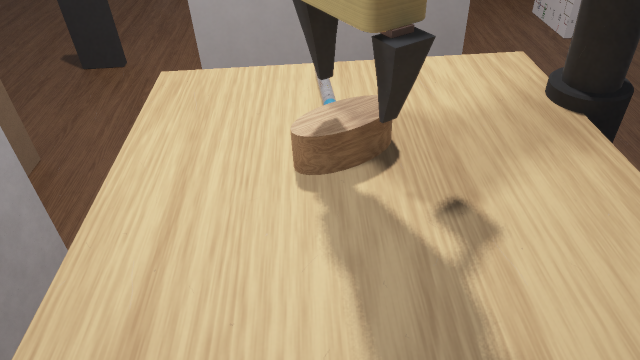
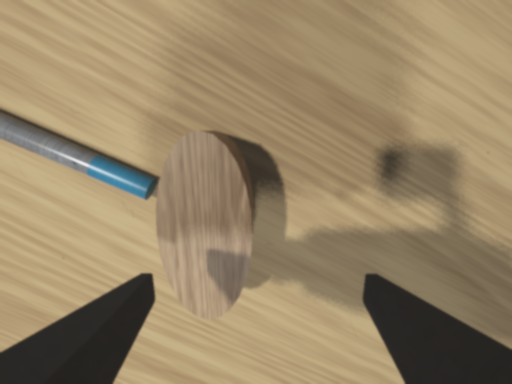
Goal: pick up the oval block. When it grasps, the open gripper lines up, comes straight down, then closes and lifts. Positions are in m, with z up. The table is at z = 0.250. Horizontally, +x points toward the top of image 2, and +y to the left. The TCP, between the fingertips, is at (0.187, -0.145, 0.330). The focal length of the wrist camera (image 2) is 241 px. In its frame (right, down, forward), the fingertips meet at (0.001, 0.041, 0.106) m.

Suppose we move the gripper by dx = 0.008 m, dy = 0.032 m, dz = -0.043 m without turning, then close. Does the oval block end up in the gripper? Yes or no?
Yes
